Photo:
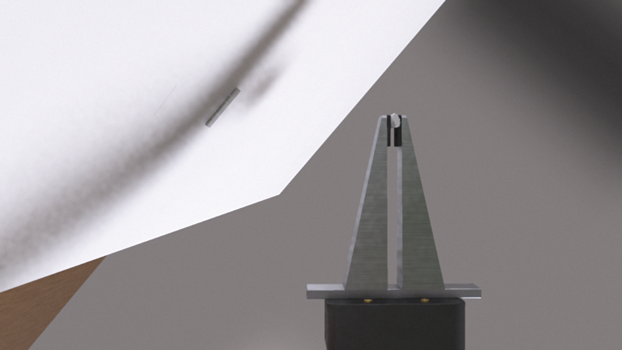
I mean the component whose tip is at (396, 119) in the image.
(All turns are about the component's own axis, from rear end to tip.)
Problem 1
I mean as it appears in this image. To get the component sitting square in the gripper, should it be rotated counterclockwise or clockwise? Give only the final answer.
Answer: Clockwise
